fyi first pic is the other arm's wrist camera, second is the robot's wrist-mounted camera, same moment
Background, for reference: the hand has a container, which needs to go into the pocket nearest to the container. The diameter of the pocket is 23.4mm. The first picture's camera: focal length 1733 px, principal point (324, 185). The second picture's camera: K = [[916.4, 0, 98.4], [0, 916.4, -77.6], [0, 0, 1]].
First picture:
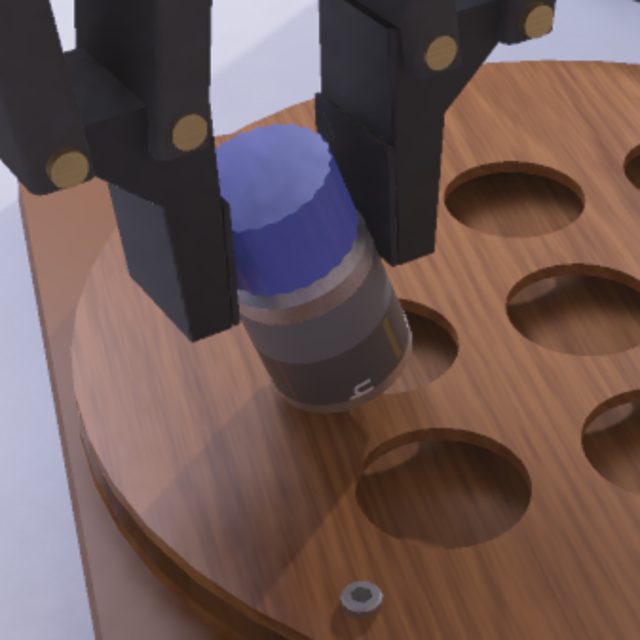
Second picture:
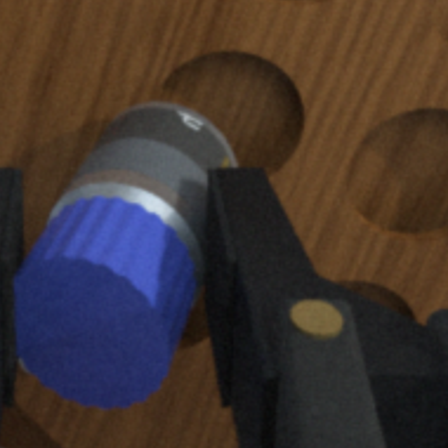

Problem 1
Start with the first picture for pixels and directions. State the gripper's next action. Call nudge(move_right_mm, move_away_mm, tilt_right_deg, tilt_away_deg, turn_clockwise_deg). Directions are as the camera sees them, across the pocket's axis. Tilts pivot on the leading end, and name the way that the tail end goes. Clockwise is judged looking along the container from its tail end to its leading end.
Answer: nudge(4.9, 8.3, 16, 10, 0)
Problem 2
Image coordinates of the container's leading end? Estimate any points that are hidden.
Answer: (345, 364)
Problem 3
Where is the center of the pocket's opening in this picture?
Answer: (379, 343)
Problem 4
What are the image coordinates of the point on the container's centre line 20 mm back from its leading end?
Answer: (301, 269)
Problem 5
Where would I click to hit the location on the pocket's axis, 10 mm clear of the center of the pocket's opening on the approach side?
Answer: (378, 288)
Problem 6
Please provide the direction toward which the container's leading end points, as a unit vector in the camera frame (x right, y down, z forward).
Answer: [0.31, 0.70, 0.64]
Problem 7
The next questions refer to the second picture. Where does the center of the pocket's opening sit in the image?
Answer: (226, 122)
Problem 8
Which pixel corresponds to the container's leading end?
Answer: (170, 159)
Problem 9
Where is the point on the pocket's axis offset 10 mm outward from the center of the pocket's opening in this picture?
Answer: (235, 158)
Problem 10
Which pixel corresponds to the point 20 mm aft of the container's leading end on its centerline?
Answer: (131, 239)
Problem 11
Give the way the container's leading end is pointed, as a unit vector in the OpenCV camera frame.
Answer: [0.32, -0.27, 0.91]
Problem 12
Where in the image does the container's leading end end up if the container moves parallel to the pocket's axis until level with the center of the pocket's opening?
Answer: (168, 149)
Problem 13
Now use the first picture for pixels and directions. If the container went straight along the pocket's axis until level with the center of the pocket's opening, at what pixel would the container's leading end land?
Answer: (346, 379)
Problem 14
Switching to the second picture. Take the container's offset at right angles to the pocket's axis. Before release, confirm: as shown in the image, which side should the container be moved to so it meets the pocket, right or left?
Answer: Right
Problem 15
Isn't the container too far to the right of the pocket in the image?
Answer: No
